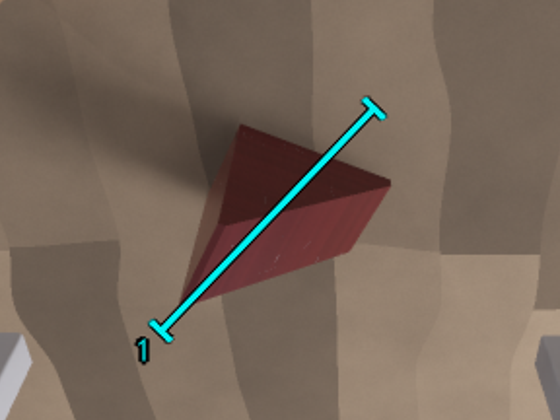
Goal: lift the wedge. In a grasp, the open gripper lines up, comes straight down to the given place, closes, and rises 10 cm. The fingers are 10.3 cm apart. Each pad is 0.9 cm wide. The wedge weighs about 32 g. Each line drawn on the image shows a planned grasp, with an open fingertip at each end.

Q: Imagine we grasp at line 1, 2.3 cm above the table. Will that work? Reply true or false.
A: true
